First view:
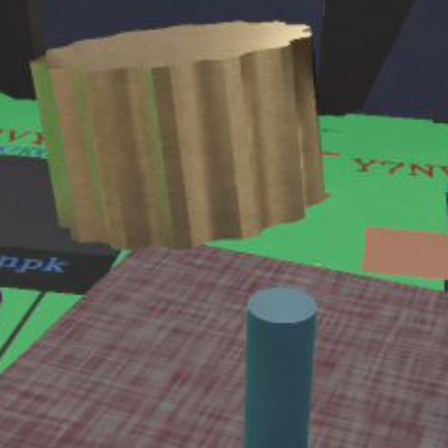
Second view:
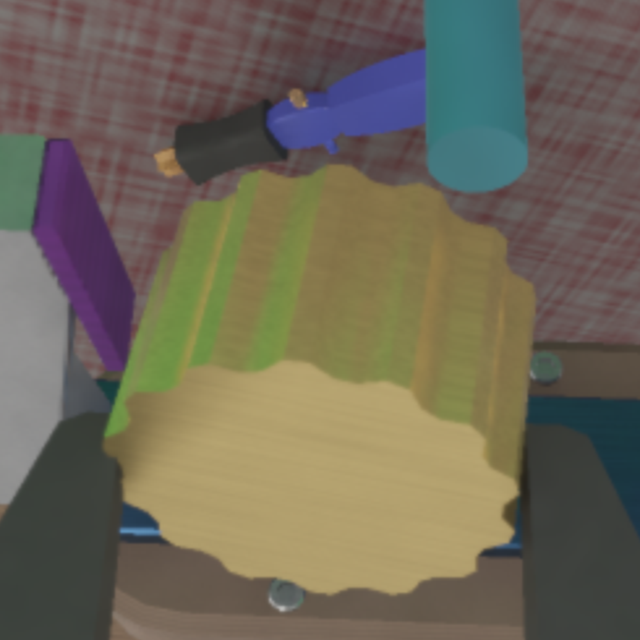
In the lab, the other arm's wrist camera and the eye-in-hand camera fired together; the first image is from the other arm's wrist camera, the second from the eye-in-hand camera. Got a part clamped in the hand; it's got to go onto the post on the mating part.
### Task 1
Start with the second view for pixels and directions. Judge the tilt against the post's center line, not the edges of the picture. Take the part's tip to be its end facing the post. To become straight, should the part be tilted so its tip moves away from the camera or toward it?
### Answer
It should be tilted so its tip moves toward the camera.
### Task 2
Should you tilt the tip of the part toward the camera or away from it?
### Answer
toward
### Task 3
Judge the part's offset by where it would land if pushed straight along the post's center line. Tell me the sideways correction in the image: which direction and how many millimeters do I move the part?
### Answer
Right, 10.8 mm
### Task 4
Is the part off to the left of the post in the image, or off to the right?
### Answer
It's off to the left.
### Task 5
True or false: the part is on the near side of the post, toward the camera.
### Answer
False
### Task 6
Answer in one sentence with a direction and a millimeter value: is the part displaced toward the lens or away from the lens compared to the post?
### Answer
It is displaced 0.9 mm away from the lens.
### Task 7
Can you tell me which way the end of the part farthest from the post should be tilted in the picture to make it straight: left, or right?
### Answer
Right
